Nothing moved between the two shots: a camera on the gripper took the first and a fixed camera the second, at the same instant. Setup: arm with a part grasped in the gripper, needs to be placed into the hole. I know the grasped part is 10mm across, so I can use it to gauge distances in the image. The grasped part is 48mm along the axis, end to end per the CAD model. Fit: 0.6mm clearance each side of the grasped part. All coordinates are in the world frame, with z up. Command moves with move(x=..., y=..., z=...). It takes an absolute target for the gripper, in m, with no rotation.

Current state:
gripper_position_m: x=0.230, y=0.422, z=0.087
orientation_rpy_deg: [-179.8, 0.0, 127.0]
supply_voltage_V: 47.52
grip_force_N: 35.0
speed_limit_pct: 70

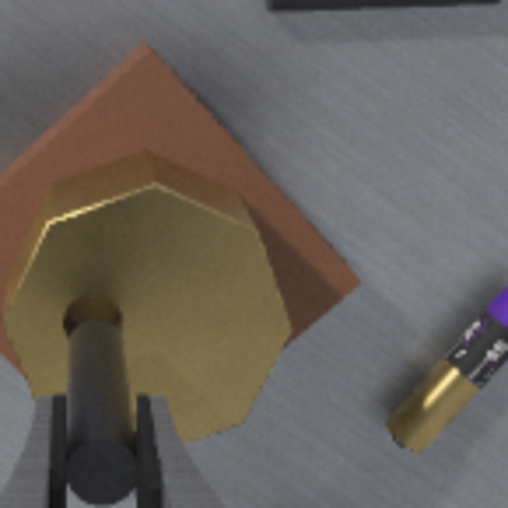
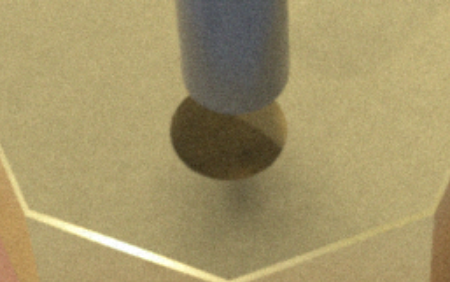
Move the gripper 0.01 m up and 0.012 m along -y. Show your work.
Now at x=0.230, y=0.422, z=0.087
Move by x=0.000, y=-0.012, z=0.010
x: 0.230 + 0.000 = 0.230
y: 0.422 - 0.012 = 0.410
z: 0.087 + 0.010 = 0.097
=> move(x=0.230, y=0.410, z=0.097)
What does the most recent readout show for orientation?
[-179.8, 0.0, 127.0]
